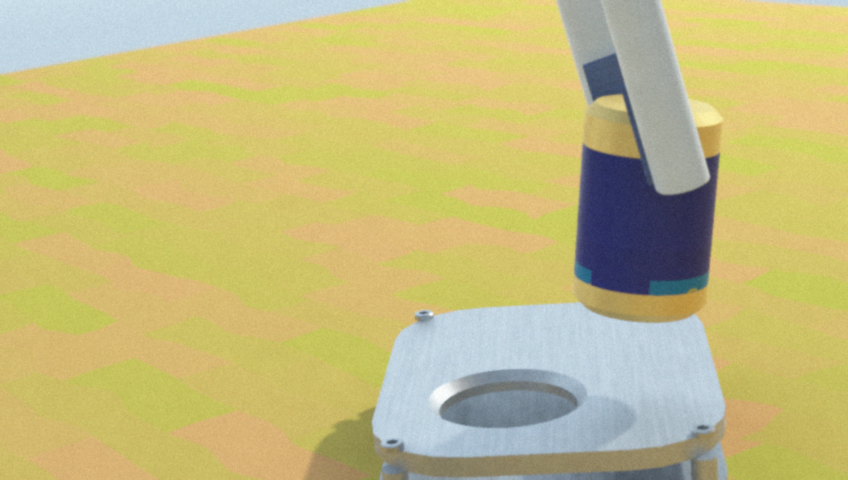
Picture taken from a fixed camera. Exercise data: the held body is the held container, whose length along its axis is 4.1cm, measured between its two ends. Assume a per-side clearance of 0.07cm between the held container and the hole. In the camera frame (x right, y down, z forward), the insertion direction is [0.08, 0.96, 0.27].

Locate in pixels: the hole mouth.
(507, 397)
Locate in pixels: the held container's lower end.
(638, 305)
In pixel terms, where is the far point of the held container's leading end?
(635, 289)
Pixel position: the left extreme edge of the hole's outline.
(438, 400)
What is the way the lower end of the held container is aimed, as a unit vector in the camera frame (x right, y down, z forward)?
[-0.04, 0.97, 0.26]
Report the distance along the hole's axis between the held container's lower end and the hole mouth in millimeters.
16.1 mm
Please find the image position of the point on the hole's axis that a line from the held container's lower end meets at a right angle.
(502, 321)
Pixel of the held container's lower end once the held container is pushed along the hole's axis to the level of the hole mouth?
(642, 380)
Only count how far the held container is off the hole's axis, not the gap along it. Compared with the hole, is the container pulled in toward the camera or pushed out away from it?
Pushed out
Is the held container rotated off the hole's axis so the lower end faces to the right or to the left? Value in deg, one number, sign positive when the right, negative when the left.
-6.9
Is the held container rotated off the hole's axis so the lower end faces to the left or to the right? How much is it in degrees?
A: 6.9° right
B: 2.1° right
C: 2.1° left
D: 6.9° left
D
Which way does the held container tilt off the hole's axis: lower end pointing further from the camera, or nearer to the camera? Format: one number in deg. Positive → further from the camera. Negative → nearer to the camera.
-1.2
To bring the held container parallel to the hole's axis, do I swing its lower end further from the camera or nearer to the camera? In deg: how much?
further, 1.2°
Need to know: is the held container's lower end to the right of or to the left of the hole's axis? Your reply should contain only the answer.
right
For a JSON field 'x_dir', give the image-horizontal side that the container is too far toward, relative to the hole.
right
